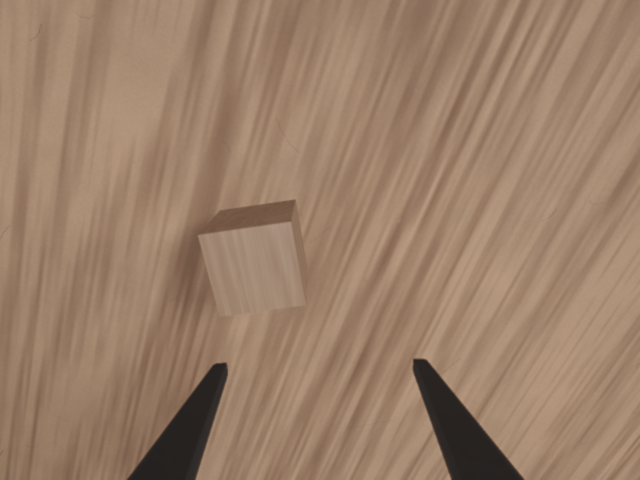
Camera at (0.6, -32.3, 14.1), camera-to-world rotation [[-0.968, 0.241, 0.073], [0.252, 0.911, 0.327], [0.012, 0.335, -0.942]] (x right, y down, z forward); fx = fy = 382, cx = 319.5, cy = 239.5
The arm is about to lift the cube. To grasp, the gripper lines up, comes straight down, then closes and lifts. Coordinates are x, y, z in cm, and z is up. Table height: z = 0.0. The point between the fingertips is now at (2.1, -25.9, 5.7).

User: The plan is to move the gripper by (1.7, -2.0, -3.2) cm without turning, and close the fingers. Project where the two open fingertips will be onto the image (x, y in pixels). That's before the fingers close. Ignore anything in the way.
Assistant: (178, 268) and (327, 265)

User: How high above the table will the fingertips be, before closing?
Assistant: 2.5 cm

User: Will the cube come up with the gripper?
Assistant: Yes
